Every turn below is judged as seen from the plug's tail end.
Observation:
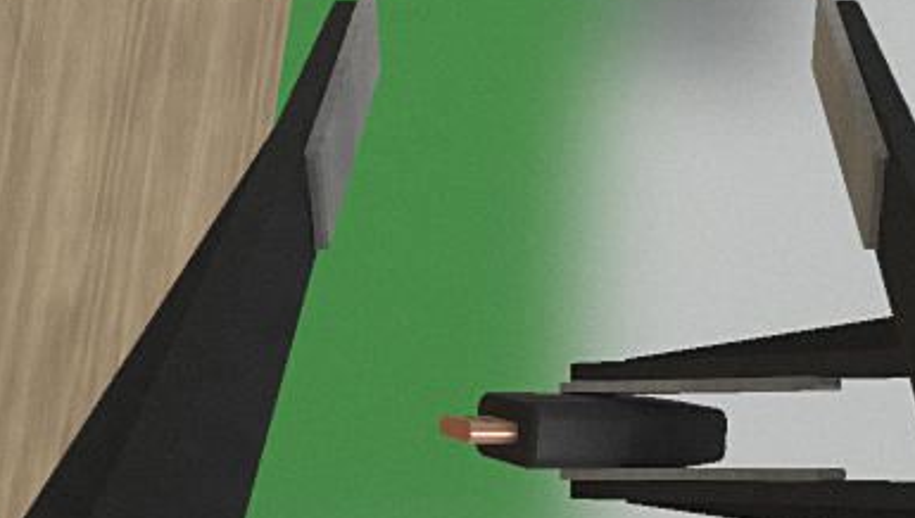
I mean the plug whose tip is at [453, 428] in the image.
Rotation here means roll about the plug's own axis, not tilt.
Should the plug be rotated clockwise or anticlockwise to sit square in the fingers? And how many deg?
8° clockwise
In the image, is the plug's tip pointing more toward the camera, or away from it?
toward
